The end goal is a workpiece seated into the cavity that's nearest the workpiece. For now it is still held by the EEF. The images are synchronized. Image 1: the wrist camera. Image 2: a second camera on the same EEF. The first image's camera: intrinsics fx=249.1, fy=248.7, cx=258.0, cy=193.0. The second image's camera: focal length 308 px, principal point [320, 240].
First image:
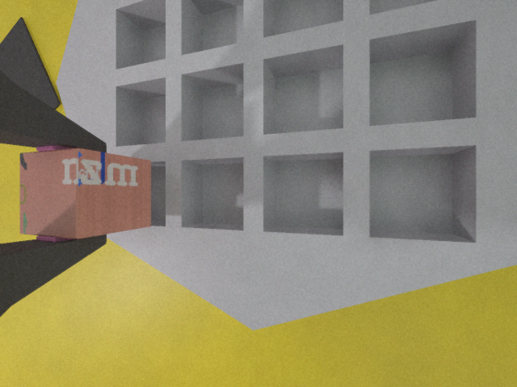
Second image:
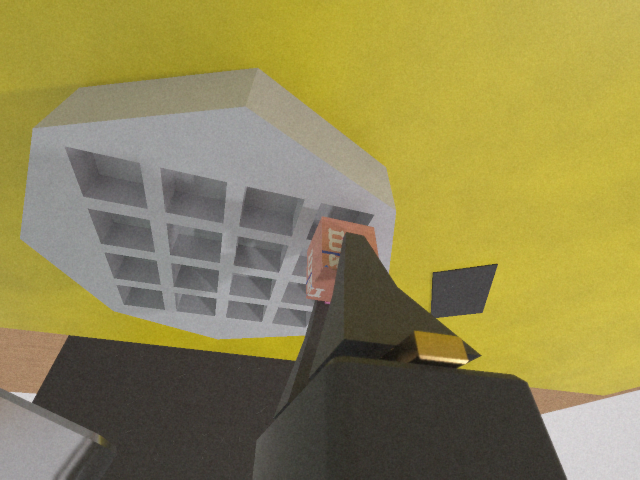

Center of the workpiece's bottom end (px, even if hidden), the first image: [126, 193]
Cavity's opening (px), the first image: [139, 193]
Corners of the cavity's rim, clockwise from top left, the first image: [116, 163], [165, 161], [165, 226], [116, 223]
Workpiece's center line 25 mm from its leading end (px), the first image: [61, 193]
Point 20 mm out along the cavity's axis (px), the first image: [97, 193]
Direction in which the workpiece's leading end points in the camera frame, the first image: [0.33, 0.00, 0.95]
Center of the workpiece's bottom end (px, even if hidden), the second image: [339, 238]
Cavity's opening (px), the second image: [338, 227]
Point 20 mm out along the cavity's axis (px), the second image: [340, 258]
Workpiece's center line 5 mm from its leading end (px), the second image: [339, 246]
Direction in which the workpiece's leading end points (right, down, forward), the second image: [0.00, -0.76, 0.65]
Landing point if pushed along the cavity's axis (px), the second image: [338, 227]
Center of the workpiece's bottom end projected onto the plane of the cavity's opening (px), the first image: [140, 193]
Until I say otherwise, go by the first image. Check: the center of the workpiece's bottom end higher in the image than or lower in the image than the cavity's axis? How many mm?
0 mm
